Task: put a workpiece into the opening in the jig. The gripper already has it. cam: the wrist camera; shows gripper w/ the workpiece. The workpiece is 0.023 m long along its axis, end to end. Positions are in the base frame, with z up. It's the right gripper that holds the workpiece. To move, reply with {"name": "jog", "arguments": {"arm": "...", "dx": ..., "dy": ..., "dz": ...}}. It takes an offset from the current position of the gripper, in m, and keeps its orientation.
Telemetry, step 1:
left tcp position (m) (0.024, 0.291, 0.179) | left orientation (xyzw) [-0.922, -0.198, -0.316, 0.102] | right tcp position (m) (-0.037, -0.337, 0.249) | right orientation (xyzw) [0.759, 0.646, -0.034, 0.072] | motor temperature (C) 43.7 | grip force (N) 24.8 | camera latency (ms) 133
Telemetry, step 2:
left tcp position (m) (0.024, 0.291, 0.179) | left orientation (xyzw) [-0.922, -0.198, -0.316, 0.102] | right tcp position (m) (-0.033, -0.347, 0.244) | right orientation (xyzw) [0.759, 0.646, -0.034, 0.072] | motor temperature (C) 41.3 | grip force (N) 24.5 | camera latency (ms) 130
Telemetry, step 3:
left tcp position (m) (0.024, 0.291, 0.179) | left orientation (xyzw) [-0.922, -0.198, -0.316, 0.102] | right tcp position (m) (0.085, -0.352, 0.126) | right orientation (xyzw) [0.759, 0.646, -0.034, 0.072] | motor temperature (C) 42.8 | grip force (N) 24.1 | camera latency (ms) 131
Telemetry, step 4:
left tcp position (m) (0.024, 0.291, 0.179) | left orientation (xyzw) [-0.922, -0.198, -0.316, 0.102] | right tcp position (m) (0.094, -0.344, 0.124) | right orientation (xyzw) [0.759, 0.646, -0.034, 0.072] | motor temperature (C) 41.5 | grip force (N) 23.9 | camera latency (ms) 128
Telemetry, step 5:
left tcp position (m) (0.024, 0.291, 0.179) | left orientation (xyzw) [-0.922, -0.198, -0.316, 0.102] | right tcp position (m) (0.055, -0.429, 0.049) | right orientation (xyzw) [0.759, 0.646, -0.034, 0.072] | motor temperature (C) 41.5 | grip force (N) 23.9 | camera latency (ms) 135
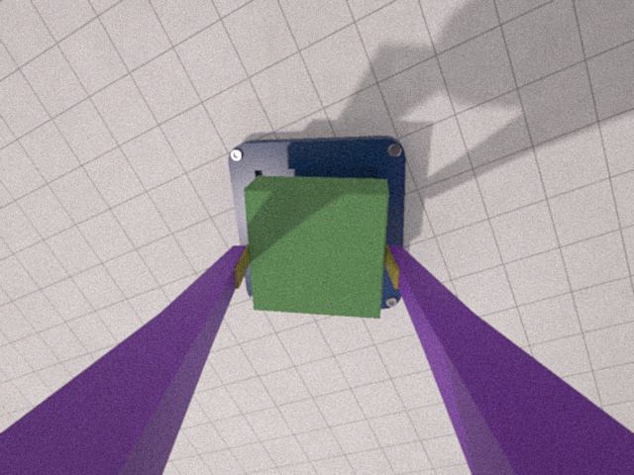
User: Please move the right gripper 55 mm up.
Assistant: {"name": "jog", "arguments": {"arm": "right", "dx": 0.000, "dy": 0.000, "dz": 0.055}}
